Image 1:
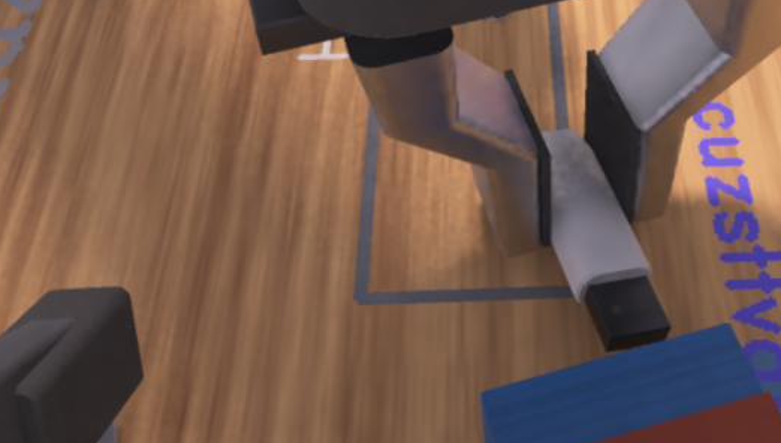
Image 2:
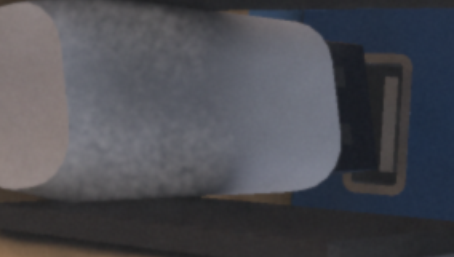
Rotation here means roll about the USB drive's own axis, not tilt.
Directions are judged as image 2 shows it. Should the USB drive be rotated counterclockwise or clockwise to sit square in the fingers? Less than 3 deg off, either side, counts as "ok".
clockwise
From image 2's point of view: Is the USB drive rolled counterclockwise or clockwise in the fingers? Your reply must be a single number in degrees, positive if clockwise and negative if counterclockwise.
-10
